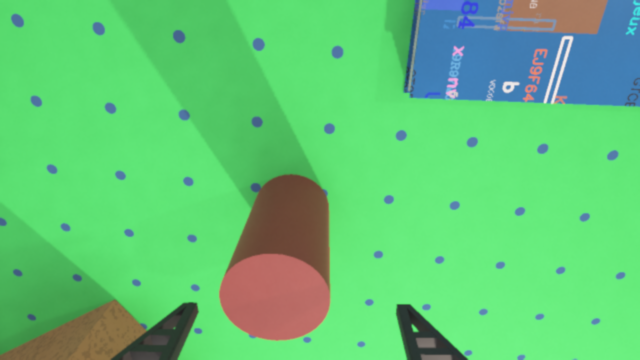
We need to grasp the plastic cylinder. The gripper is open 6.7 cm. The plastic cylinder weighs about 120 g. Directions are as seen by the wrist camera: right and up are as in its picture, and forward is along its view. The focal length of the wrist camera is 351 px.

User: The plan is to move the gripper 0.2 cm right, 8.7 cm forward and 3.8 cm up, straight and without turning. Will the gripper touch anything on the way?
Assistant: Yes.
